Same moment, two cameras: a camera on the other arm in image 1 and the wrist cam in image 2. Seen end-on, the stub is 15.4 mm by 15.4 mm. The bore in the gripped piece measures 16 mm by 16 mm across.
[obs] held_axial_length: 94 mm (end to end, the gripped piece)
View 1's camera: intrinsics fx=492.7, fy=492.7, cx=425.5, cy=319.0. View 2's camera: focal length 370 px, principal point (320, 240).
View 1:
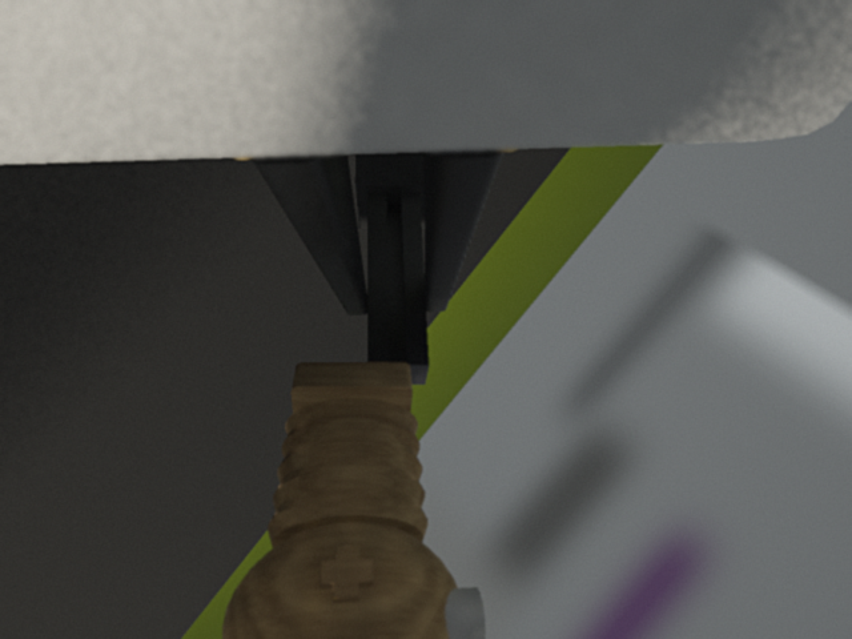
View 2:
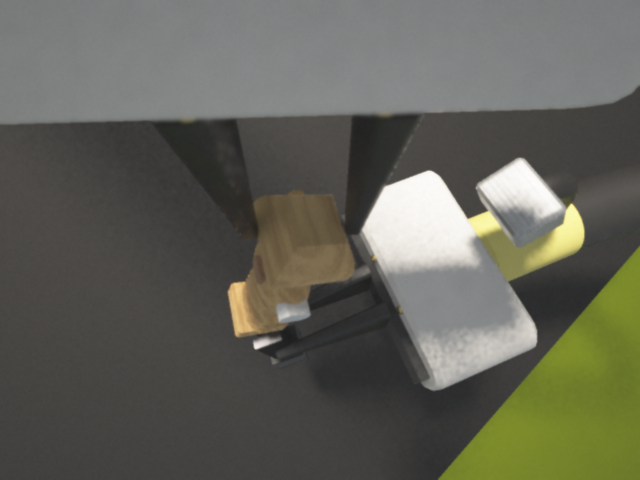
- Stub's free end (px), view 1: (397, 376)
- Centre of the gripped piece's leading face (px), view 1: (353, 401)
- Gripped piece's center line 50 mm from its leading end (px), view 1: (346, 613)
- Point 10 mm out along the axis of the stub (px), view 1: (398, 413)
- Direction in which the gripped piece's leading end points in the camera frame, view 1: [-0.09, -0.60, 0.80]
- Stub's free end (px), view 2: (264, 331)
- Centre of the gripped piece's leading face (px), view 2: (256, 309)
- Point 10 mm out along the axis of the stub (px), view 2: (260, 327)
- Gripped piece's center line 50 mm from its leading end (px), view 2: (281, 271)
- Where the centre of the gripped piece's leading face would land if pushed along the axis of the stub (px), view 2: (259, 312)
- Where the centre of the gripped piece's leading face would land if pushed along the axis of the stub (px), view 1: (353, 377)
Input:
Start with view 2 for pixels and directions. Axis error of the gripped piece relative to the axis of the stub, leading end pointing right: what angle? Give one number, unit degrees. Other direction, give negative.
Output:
-27
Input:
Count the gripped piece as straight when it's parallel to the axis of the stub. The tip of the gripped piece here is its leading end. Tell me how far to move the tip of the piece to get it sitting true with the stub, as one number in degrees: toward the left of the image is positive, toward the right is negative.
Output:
-27°
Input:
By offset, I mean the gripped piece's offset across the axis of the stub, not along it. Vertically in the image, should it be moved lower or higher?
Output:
Lower
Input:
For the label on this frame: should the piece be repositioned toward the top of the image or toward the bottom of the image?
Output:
Bottom
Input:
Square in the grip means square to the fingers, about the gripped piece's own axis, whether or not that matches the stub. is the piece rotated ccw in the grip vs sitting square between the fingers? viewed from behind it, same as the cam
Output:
yes
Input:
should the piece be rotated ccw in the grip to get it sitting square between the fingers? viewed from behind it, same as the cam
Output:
no
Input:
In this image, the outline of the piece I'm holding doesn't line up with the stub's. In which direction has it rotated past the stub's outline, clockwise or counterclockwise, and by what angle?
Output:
Clockwise, 3°.
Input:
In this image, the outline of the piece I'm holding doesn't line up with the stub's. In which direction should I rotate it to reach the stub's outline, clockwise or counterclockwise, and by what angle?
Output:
Counterclockwise, 3°.
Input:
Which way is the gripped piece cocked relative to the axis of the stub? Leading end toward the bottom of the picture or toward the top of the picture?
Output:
Down
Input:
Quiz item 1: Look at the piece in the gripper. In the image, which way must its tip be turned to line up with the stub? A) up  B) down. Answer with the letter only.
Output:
A
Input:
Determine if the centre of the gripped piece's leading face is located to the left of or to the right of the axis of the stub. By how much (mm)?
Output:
Left, 4 mm
